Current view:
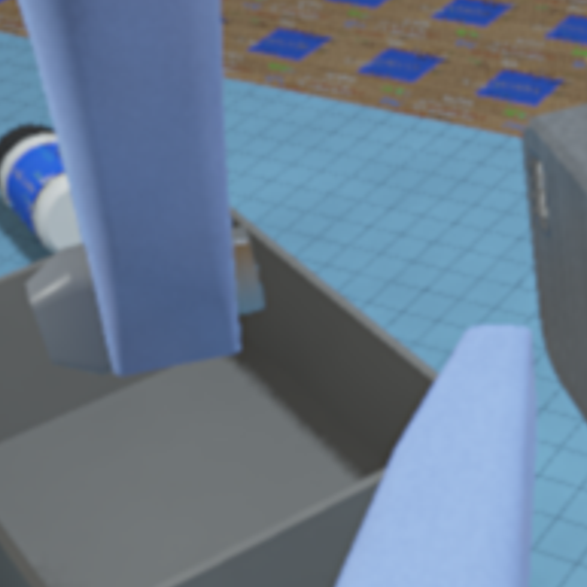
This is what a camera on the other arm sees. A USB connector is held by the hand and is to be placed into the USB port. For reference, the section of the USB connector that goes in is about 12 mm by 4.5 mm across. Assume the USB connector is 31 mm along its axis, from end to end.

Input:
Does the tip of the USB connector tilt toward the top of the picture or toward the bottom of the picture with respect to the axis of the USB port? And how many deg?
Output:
0°

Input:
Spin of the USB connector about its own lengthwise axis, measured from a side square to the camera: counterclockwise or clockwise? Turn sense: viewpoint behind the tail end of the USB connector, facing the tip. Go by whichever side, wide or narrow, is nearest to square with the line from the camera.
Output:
clockwise

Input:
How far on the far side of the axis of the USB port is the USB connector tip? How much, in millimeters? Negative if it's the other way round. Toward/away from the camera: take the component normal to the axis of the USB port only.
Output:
0.1

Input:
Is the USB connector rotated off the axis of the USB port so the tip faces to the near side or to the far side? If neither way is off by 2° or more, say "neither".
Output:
neither
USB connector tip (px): (255, 266)
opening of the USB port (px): (539, 193)
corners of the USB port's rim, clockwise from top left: (529, 150), (541, 164), (548, 236), (536, 221)
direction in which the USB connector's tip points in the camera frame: [0.92, -0.28, 0.28]
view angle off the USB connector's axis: 85°
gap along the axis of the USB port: 44.7 mm
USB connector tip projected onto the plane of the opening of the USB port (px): (539, 194)
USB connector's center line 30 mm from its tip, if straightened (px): (46, 320)
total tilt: 0°
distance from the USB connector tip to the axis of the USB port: 0.1 mm
